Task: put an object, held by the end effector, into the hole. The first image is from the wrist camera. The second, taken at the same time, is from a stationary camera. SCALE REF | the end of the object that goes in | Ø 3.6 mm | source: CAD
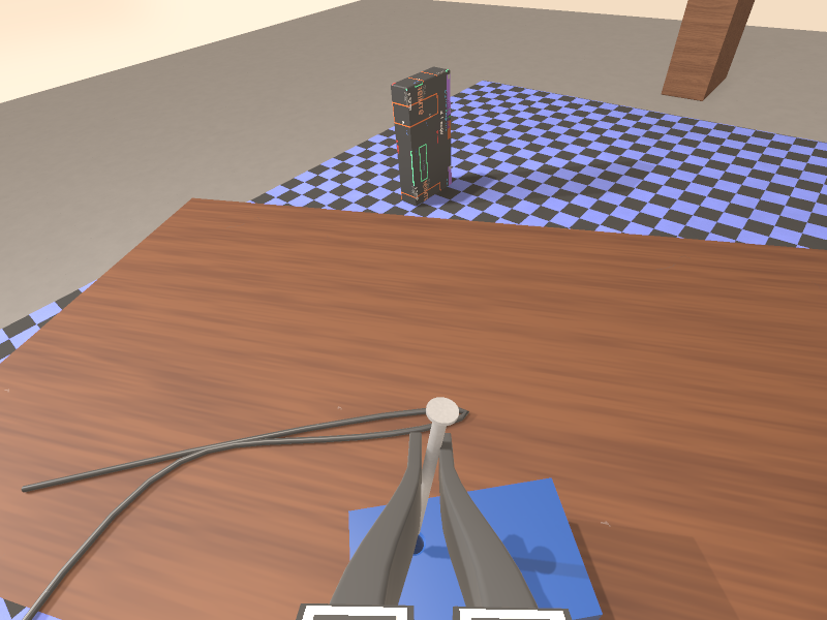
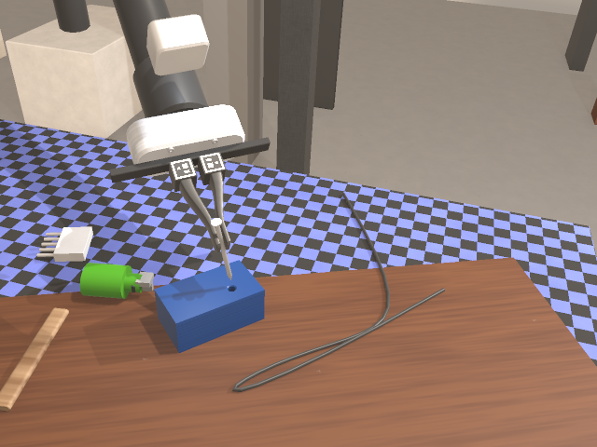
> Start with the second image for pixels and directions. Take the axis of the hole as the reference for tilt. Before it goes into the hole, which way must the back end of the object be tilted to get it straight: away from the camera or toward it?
The back end must be tilted 9° away from the camera.
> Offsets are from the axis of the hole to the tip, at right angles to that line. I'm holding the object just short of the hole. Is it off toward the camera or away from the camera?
It's off away from the camera.
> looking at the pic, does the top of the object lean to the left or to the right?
left
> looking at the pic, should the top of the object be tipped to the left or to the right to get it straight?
right
